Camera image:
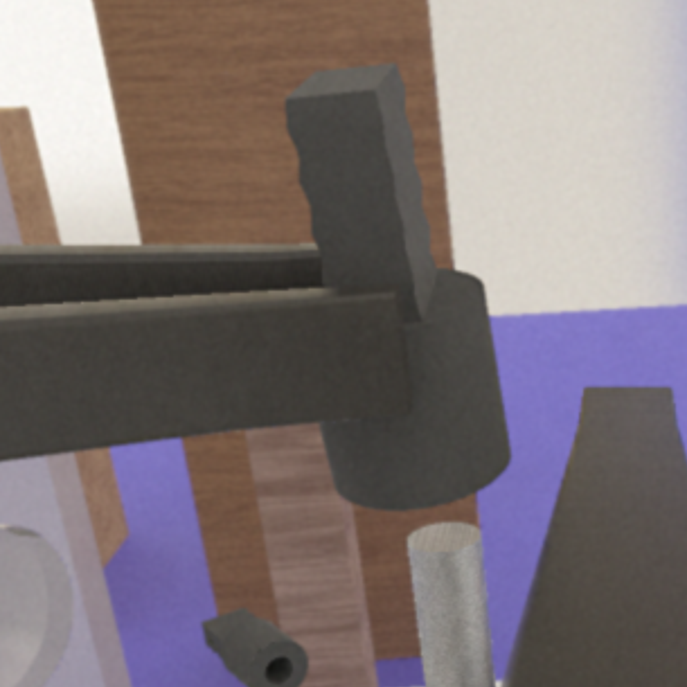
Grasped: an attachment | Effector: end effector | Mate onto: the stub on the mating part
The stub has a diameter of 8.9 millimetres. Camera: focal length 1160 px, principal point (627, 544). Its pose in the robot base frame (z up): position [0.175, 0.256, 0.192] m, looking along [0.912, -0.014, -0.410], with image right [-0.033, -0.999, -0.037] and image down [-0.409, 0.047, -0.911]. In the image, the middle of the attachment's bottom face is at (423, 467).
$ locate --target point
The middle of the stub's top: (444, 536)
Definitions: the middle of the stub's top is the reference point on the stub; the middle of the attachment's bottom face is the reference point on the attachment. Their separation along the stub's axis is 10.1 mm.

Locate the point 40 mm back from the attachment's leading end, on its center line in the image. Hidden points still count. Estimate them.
(348, 102)

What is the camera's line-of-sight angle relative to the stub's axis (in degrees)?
67°

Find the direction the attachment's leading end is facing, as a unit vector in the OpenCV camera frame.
[0.09, 0.85, 0.52]

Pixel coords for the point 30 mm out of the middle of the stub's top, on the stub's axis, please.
(416, 288)

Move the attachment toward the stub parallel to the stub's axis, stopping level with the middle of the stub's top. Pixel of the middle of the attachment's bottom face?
(433, 547)

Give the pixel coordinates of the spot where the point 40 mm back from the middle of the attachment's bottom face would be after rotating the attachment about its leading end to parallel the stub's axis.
(380, 94)

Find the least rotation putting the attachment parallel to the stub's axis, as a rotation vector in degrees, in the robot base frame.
[3, 7, 0]

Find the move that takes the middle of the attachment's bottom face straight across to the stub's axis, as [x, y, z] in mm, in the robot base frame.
[3.1, -1.0, 0.0]

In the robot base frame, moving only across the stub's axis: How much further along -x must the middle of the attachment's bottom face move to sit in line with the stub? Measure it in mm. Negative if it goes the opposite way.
-3

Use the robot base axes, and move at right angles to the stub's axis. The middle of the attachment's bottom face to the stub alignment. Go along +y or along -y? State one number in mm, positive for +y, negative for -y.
-1

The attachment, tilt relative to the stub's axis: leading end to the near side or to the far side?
far side

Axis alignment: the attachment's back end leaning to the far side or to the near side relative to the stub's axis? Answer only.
near side

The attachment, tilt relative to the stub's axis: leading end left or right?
right

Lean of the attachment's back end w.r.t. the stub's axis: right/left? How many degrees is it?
left, 4°

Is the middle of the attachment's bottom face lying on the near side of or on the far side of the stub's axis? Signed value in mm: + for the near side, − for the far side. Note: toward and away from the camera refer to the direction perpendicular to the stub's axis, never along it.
3

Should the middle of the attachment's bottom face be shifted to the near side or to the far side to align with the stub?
far side

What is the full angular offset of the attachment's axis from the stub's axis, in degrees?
8°
